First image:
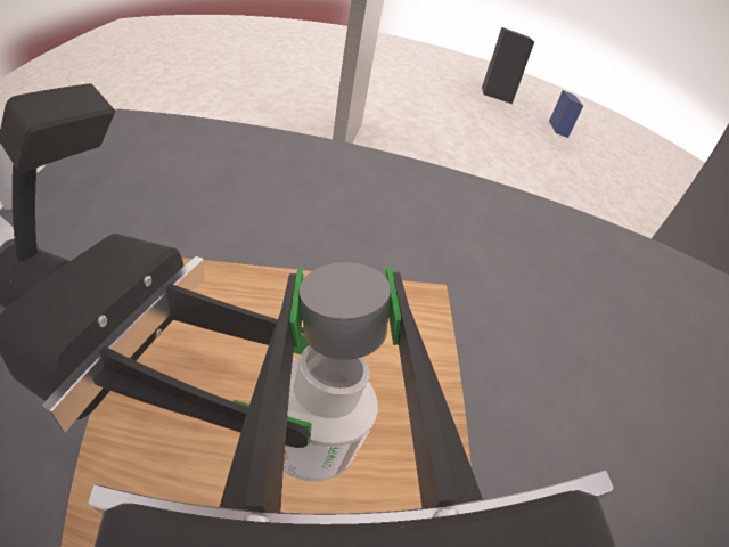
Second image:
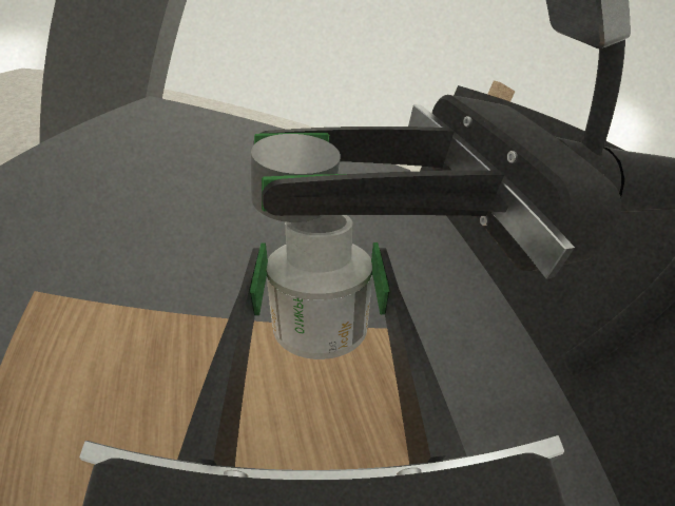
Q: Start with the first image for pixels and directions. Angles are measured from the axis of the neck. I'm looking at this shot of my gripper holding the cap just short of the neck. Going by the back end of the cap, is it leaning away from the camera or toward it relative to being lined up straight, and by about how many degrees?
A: Toward the camera, 6°
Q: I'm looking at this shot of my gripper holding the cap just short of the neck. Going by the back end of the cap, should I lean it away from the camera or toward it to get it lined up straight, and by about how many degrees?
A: Away from the camera, 6°
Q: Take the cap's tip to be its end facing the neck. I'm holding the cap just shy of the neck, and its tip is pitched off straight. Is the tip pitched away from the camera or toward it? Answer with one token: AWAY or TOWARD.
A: AWAY
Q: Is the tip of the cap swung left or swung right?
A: It's swung right.
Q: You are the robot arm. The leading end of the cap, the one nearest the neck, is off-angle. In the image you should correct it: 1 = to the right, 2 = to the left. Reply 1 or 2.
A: 2
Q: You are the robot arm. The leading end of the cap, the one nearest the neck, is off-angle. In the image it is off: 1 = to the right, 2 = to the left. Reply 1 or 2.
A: 1
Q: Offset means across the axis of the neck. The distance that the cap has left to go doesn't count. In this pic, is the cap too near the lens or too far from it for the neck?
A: Too far
